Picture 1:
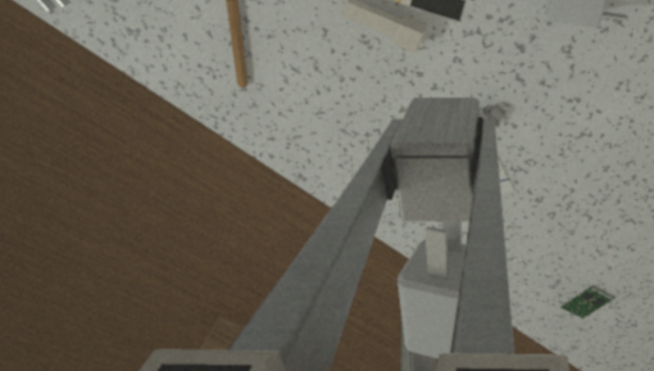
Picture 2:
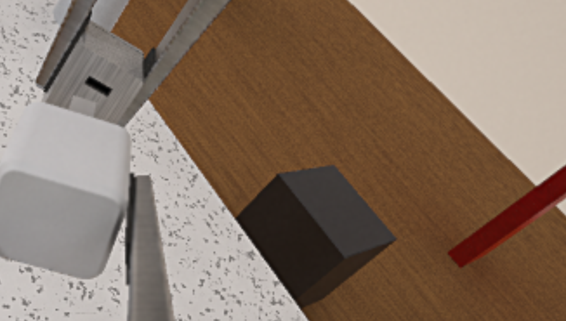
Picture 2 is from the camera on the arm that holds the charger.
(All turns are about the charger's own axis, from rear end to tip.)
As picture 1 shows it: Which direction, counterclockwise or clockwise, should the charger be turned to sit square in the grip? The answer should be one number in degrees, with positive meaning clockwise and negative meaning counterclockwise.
20
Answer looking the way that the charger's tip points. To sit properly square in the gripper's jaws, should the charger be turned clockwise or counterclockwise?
Counterclockwise
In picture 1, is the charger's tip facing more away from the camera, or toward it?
Toward
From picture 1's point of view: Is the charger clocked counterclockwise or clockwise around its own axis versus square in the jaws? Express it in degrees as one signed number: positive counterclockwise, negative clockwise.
20
